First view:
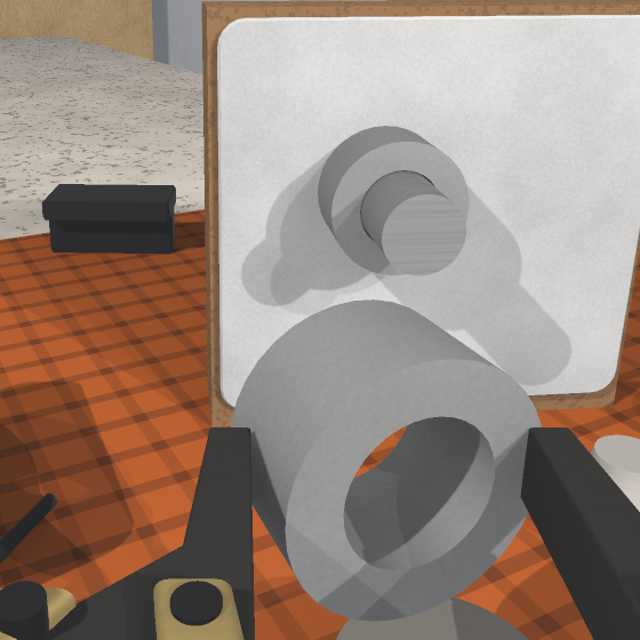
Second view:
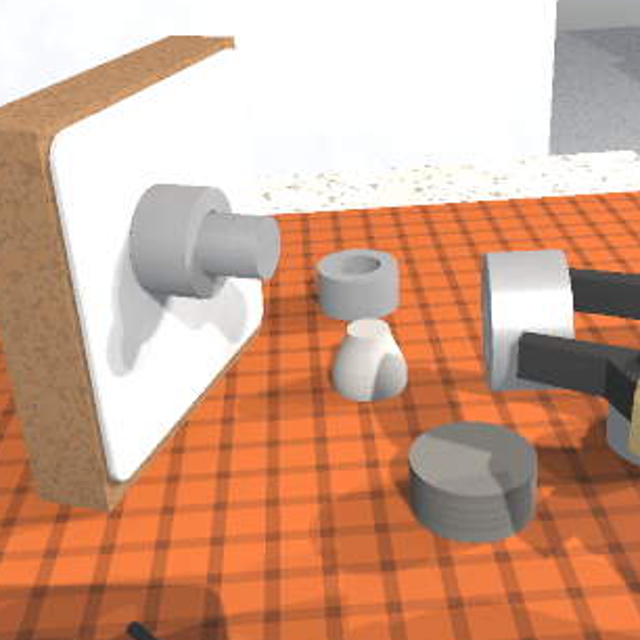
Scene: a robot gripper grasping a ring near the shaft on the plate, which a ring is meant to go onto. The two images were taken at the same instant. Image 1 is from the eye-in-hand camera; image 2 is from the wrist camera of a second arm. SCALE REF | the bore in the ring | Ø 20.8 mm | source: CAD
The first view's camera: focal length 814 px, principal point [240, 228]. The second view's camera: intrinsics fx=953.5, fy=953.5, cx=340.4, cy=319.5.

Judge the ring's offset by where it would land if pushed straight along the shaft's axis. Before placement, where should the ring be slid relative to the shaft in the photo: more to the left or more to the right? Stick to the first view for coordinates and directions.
It should be slid more to the right.

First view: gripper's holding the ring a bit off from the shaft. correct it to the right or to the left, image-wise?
to the right

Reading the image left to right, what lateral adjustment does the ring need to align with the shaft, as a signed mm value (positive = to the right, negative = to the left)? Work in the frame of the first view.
+34 mm

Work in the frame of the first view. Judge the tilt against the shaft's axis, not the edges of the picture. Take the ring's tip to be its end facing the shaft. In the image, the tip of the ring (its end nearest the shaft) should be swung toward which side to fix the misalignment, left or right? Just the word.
right

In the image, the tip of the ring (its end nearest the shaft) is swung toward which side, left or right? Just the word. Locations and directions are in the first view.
left

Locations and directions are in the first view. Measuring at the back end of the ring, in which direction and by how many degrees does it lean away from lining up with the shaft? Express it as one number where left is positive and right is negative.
-15°
